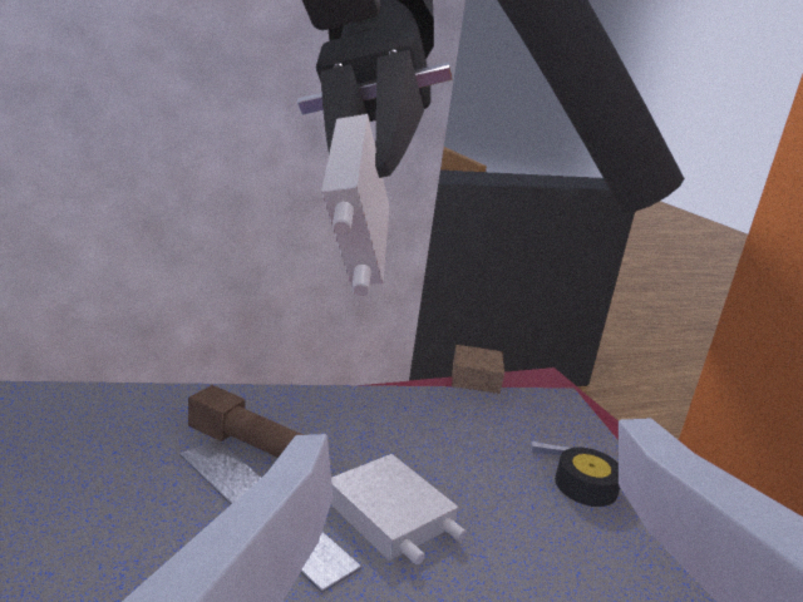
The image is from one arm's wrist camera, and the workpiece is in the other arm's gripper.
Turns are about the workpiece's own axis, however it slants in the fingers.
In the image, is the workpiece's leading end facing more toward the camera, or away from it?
Toward
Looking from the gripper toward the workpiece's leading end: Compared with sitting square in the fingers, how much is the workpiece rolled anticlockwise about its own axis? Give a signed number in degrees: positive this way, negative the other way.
+4
